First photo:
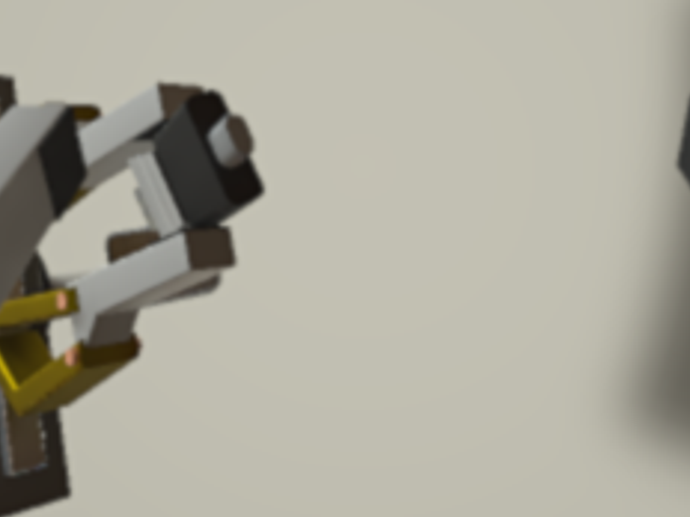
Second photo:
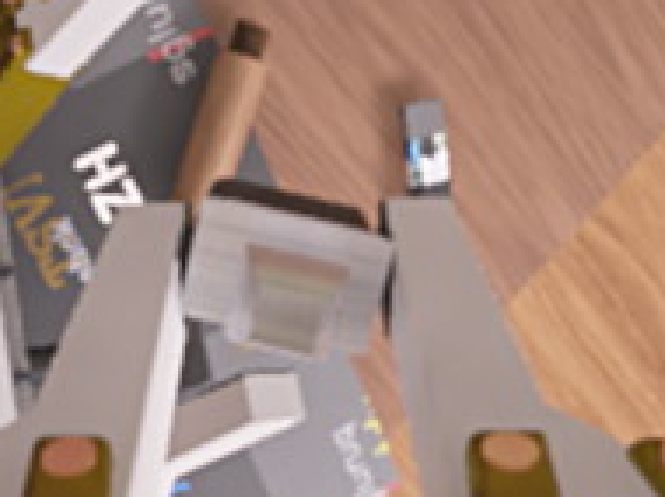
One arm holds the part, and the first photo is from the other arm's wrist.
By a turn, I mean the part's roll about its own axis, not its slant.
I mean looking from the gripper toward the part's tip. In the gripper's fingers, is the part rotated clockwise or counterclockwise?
clockwise

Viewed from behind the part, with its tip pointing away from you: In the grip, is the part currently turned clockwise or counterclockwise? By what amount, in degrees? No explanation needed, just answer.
clockwise, 14°
